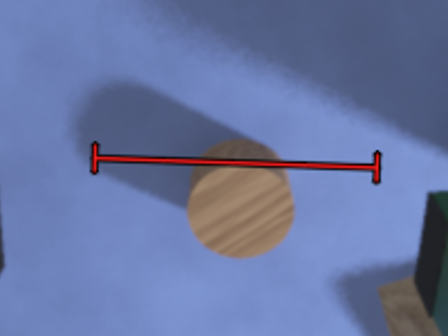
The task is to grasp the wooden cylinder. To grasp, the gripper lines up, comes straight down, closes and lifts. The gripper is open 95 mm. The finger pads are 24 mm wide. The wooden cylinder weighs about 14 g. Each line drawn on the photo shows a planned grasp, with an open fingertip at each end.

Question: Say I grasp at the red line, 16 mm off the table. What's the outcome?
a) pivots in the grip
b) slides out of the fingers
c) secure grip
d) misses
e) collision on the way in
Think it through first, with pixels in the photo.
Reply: Open fingertips: [94, 158] and [376, 167]
Way in: clear.
The fingers overlap it by 7 mm from their tips.
Width at the pads: 34 mm
Once gripped, the pads press on it about 10° from head-on.
Weight: about 14 g
Center of mass: [240, 198], 11 mm horizontally from the middle of where it's gripped
The pads can hold that.
Answer: c
